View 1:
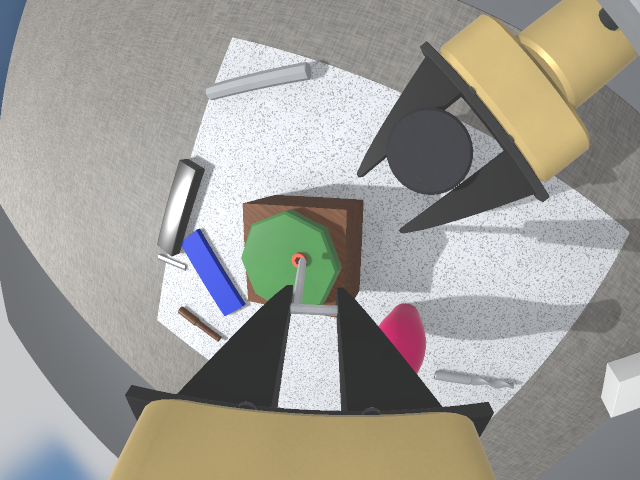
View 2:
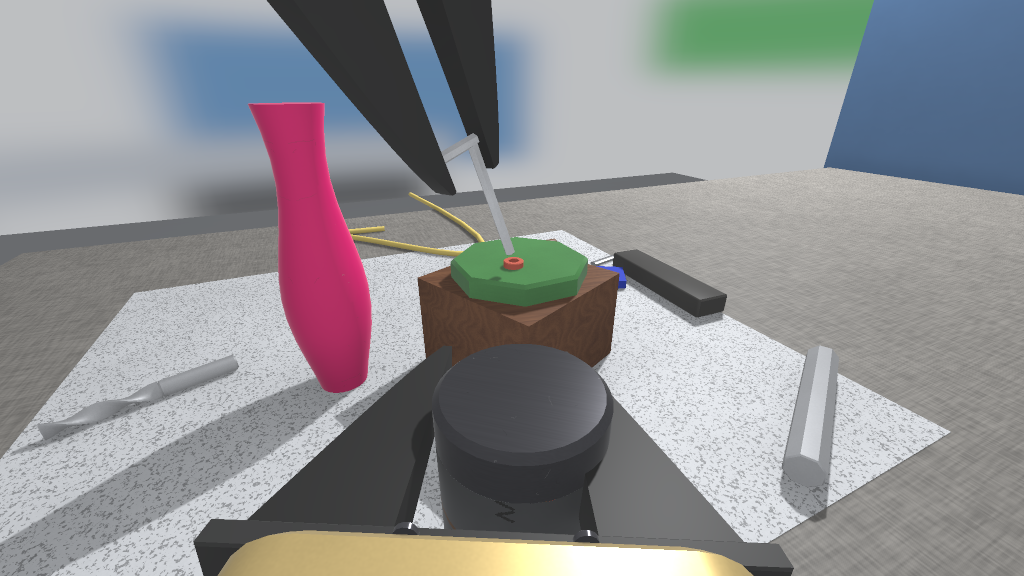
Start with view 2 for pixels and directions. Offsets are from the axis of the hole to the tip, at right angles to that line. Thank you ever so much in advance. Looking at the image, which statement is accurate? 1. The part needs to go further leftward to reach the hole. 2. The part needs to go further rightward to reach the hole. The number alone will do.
2

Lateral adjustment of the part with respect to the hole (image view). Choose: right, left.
Right

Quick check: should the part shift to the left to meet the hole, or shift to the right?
It should shift to the right.

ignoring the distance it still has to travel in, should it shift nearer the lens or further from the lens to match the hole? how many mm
further from the lens, 6 mm

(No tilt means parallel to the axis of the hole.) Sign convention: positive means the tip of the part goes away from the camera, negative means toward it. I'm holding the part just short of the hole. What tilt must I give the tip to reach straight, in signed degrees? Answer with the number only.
-11

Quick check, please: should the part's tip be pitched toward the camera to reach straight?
Yes

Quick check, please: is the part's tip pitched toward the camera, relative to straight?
No

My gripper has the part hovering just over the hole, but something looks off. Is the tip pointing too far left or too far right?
Too far right.

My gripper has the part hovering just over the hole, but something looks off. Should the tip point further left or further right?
Further left.
